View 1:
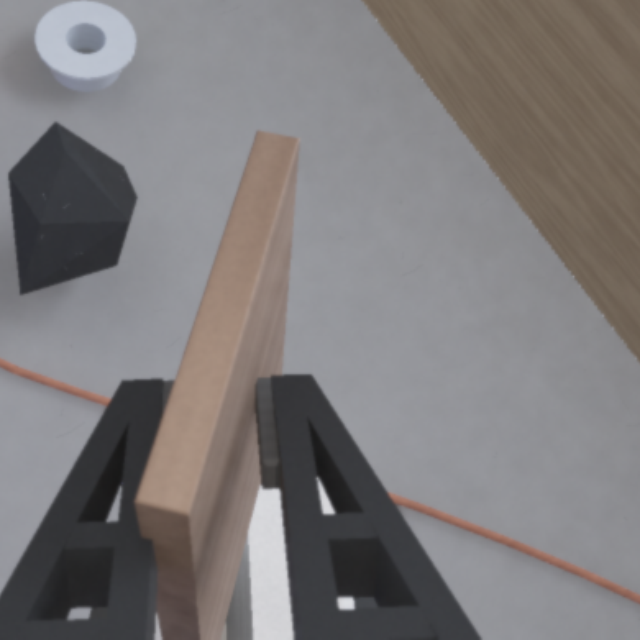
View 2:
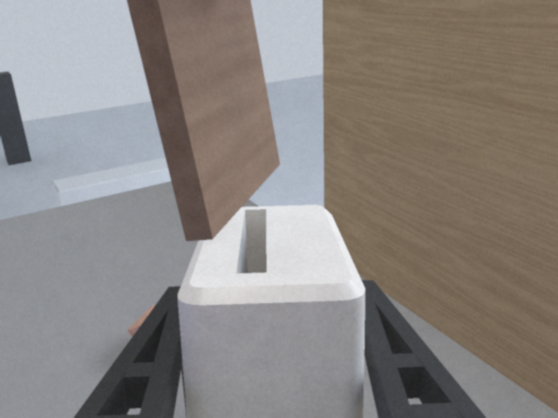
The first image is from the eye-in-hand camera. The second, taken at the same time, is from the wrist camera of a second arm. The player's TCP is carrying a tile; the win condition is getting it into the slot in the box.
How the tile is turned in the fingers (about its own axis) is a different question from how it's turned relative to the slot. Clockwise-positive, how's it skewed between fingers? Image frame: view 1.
+16°
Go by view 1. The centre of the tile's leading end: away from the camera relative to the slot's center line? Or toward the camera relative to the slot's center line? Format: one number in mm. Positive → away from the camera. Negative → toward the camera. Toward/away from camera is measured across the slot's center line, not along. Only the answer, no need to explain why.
-5.9
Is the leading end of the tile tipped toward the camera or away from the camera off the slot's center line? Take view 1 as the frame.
Away
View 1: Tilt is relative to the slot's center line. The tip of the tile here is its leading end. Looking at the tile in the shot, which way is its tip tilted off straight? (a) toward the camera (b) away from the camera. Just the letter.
b
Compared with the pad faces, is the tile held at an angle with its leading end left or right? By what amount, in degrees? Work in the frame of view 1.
0°
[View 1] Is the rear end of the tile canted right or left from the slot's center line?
Left
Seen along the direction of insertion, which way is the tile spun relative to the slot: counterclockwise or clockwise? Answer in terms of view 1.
It's spun clockwise.
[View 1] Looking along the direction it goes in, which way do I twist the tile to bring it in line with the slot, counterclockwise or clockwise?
Twist it 16° counterclockwise.
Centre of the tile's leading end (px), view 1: (229, 539)
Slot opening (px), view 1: (231, 532)
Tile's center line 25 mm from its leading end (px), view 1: (229, 470)
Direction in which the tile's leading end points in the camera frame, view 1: [-0.01, 0.59, 0.81]
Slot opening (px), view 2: (253, 235)
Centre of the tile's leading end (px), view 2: (241, 196)
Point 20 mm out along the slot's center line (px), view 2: (250, 142)
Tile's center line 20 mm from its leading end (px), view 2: (221, 97)
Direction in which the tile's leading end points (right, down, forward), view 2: [0.17, 0.93, 0.31]
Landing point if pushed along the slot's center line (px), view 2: (243, 243)
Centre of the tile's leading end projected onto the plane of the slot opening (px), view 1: (220, 566)
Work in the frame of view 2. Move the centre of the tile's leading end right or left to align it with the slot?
Right
